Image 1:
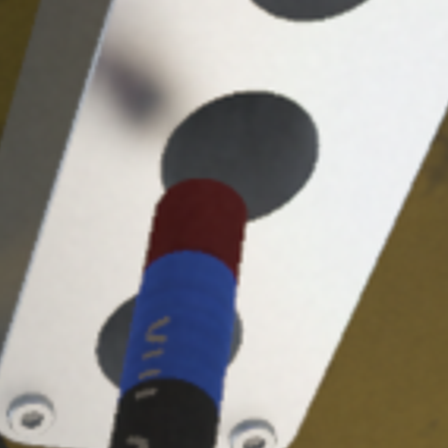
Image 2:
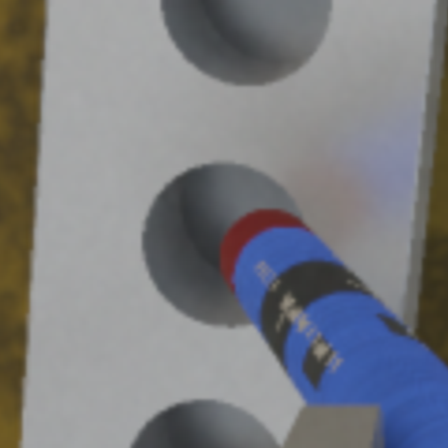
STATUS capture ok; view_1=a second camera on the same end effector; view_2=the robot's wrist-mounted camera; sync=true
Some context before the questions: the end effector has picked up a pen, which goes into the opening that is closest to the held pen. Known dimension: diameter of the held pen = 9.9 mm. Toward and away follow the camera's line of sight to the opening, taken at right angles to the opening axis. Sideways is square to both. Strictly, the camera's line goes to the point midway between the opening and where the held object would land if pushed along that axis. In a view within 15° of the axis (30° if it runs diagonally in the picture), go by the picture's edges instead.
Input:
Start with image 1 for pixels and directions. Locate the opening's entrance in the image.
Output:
(239, 159)

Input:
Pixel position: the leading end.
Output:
(200, 212)

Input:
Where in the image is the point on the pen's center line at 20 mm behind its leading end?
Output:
(182, 326)

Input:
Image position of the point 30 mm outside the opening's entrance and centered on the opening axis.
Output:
(291, 328)

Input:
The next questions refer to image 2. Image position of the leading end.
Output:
(268, 256)

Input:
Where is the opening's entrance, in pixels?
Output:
(225, 245)

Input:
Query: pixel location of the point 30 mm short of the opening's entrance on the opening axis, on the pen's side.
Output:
(179, 301)

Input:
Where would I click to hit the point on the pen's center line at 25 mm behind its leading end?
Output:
(302, 298)

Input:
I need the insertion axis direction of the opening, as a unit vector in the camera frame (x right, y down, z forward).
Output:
[0.00, -0.28, 0.96]

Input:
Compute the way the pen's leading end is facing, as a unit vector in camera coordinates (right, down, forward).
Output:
[-0.25, -0.25, 0.93]

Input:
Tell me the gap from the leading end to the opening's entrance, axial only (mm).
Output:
9

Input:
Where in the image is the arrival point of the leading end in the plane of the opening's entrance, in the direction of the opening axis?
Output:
(279, 240)

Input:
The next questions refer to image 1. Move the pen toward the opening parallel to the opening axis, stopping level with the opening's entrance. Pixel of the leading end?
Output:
(187, 163)

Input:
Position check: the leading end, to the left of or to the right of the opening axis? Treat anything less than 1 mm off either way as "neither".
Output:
Left

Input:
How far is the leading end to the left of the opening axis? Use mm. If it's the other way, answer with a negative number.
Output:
5

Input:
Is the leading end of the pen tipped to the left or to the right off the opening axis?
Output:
Right

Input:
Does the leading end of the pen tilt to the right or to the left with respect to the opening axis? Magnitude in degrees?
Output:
13° right

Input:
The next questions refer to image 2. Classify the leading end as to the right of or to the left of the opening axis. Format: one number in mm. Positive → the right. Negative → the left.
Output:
6

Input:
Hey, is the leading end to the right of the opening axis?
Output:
Yes
